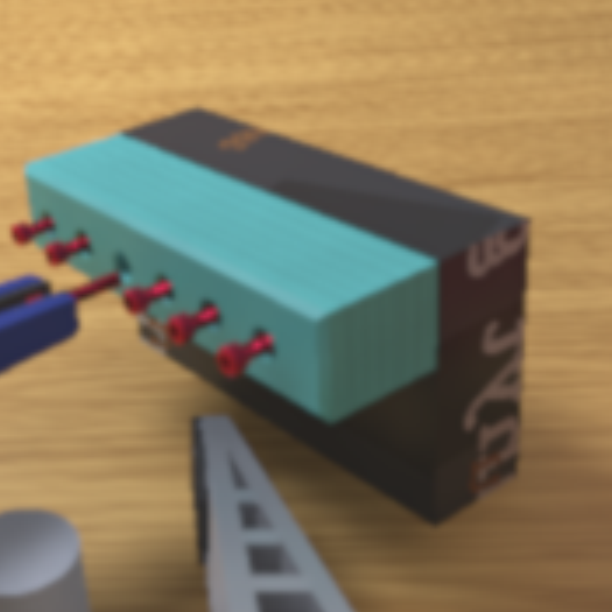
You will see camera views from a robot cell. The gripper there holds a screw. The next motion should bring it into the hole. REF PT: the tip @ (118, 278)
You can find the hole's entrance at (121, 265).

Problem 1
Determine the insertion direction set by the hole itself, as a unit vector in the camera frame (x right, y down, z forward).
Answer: [0.82, -0.31, 0.49]

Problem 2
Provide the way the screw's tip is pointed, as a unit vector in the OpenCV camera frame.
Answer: [0.82, -0.31, 0.49]

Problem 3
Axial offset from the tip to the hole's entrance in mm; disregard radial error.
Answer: 2.3 mm

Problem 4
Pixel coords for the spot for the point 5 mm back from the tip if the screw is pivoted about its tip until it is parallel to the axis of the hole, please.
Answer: (94, 287)

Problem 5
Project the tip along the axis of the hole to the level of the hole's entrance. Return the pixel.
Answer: (129, 274)
